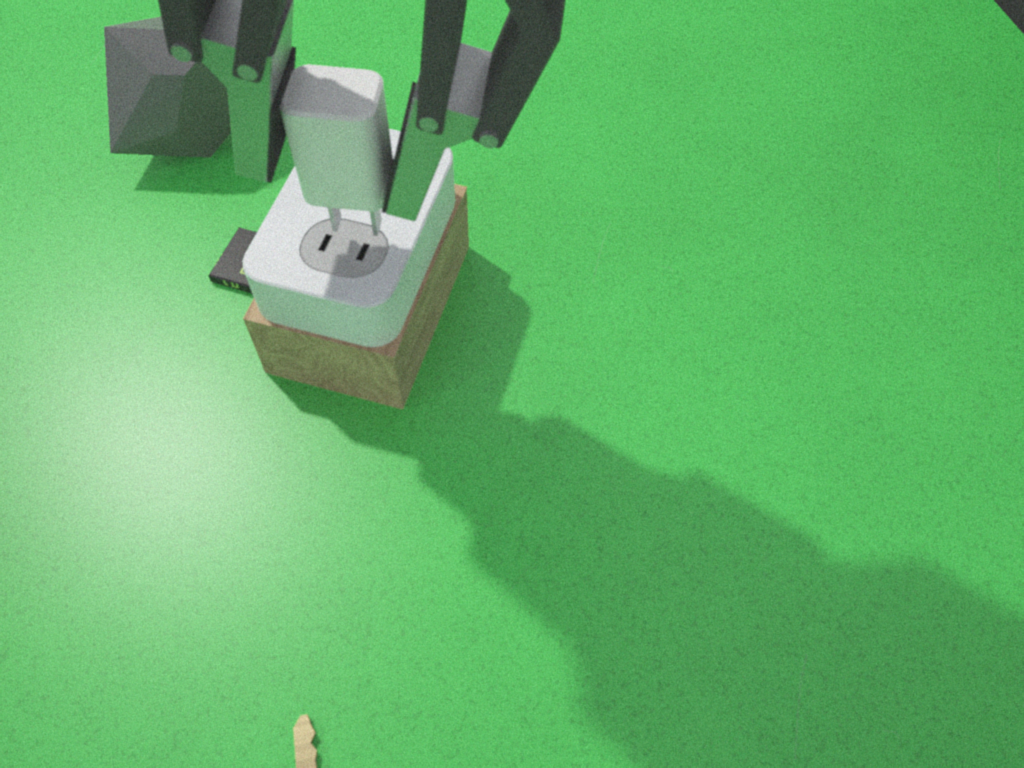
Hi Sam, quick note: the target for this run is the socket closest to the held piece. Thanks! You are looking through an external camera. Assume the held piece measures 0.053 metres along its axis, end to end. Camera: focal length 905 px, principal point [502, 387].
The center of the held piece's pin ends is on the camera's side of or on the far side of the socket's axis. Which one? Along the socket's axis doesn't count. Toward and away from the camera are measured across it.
far side

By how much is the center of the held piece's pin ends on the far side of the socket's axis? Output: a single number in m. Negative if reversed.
0.0013

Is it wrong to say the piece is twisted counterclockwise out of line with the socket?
No

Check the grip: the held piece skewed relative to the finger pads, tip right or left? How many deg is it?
15° right

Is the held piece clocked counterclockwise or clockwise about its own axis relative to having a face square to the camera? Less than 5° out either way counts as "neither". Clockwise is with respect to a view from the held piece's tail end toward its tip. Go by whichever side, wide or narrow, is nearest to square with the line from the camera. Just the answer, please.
clockwise

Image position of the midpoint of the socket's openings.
[344, 247]

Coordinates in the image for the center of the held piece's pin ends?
[357, 226]

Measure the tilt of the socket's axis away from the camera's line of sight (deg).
41

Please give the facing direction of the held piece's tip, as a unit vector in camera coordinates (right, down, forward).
[-0.01, 0.51, 0.86]

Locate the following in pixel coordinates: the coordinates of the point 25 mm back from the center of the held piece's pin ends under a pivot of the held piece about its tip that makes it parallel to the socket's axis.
[346, 168]

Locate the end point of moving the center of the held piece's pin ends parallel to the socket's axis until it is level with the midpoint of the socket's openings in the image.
[360, 241]
